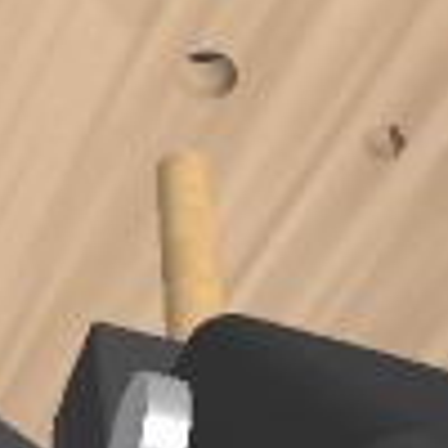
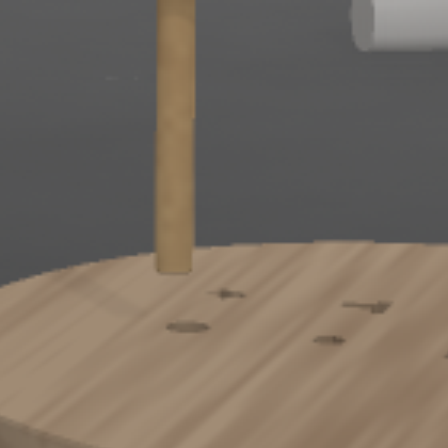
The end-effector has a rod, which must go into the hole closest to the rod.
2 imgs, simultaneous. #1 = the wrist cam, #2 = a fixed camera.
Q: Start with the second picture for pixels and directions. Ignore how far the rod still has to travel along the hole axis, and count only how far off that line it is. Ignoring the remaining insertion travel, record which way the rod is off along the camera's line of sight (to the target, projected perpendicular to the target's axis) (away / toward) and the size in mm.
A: Toward, 4.0 mm

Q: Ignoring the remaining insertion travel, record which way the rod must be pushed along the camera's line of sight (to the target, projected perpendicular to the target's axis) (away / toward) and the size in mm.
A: Away, 4.0 mm

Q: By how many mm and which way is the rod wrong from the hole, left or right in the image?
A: 1.6 mm left

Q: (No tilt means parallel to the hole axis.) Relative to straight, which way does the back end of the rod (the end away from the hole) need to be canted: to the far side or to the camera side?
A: Camera side
